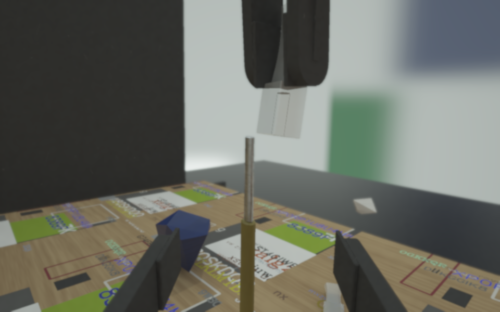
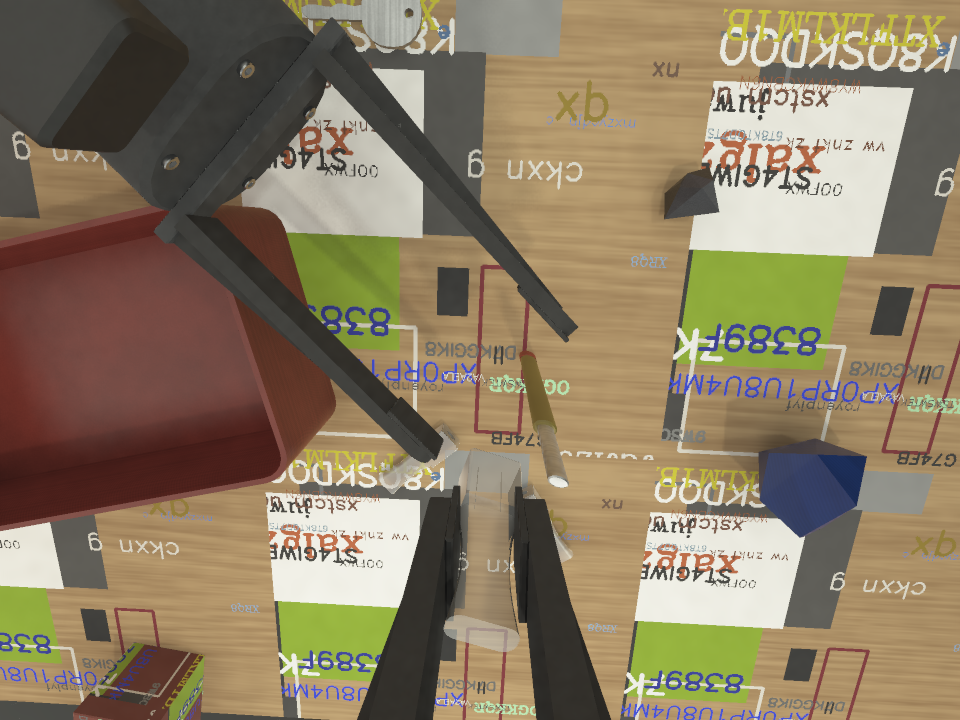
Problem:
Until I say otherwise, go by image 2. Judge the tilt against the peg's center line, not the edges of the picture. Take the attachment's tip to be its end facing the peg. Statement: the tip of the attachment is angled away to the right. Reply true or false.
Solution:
true
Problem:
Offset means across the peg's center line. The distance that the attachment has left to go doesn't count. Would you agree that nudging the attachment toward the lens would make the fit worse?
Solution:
Yes
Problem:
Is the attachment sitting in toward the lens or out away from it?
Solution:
in
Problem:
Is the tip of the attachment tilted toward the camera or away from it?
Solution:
toward
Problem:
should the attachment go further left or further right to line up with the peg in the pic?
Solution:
further right
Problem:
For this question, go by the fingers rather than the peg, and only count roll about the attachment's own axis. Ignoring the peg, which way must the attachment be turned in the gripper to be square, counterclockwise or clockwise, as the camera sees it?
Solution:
It must be turned counterclockwise in the gripper.
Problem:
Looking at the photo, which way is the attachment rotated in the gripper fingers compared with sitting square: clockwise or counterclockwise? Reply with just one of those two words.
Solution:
clockwise
